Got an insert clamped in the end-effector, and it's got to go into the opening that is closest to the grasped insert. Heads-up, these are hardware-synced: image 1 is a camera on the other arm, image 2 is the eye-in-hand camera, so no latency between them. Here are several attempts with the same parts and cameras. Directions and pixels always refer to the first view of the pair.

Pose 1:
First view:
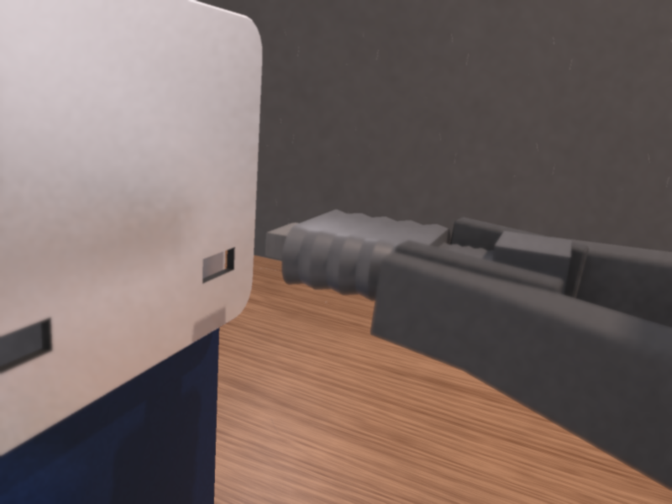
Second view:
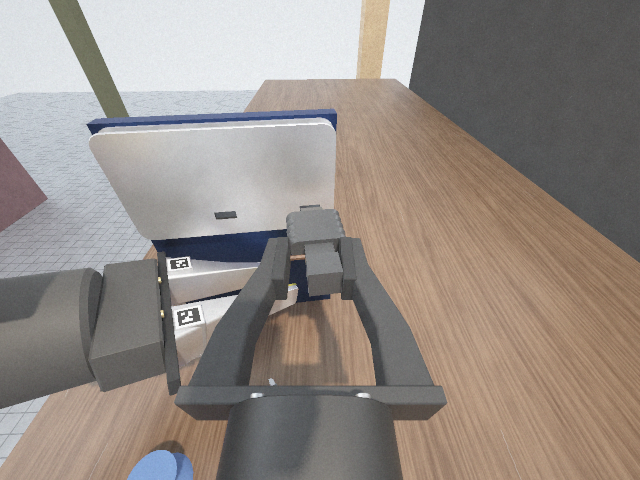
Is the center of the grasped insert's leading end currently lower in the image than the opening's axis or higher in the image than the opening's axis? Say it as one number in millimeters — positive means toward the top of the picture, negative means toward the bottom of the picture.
+9

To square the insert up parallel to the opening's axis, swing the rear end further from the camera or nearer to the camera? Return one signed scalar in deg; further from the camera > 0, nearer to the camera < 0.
0
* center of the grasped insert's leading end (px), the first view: (279, 238)

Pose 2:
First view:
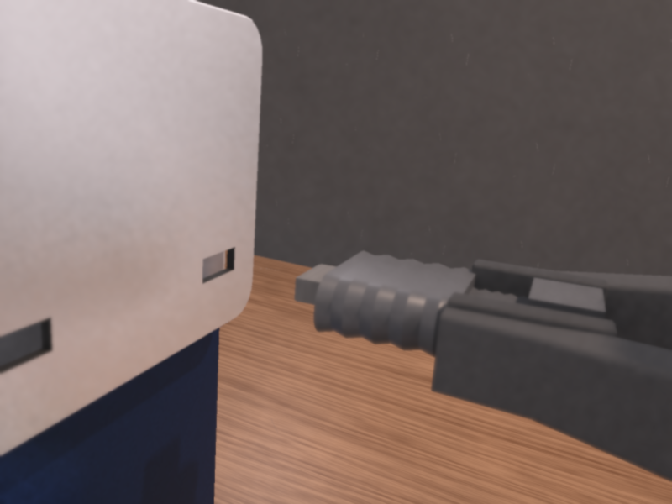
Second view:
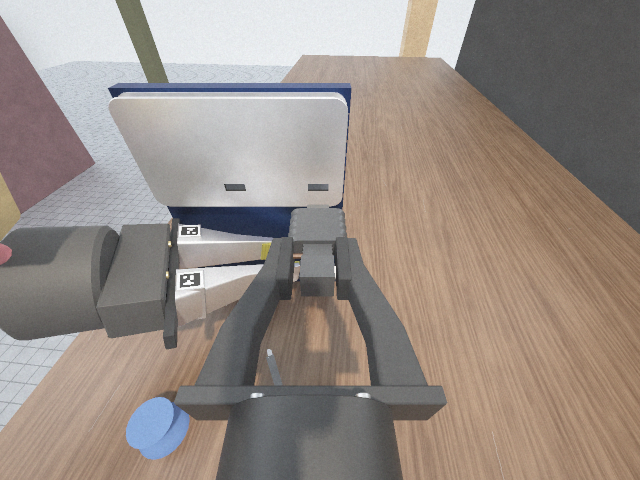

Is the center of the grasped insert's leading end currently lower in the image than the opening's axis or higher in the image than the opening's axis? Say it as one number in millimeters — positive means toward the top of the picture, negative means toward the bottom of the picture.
0

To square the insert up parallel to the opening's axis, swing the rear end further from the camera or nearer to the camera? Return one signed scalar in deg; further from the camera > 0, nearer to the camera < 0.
0
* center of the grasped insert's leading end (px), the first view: (307, 281)

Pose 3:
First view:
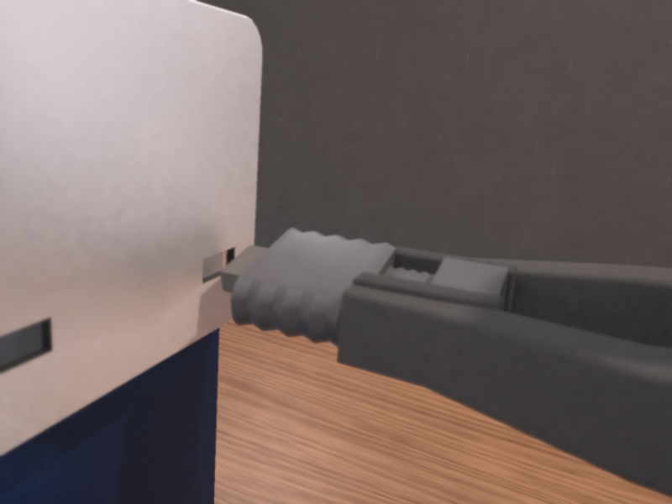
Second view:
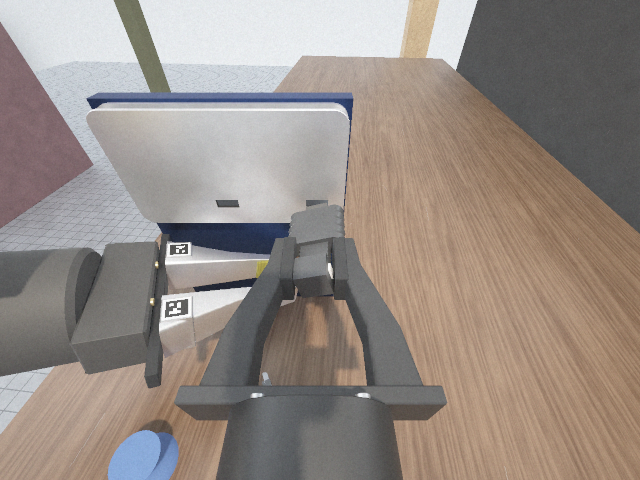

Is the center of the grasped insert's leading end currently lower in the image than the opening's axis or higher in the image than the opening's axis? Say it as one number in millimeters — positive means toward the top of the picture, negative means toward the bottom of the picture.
0

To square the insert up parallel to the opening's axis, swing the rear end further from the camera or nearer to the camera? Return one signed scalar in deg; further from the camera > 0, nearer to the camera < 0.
+1
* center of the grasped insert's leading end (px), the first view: (236, 267)

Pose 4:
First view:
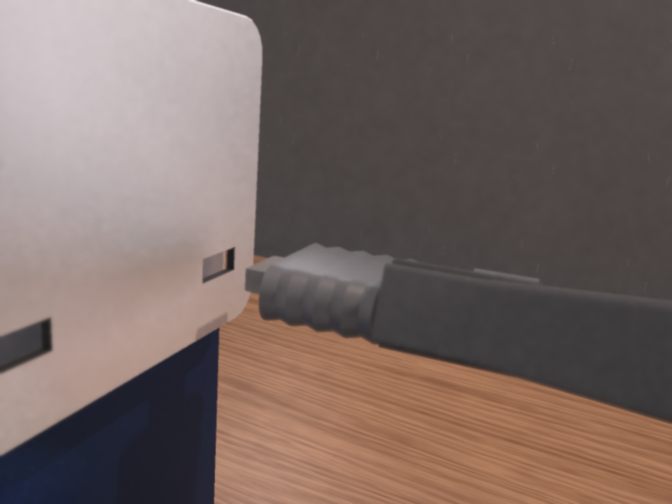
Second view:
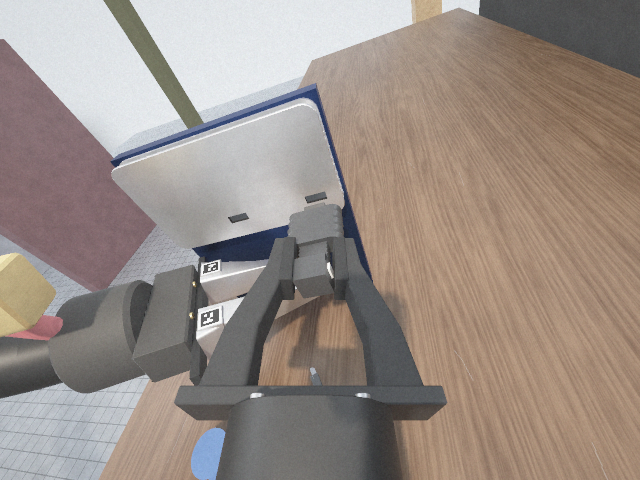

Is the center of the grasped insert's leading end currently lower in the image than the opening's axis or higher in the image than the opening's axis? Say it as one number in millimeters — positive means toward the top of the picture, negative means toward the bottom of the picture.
0

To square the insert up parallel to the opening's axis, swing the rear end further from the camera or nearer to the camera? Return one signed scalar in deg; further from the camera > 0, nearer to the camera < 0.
0
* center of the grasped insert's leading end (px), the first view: (258, 272)
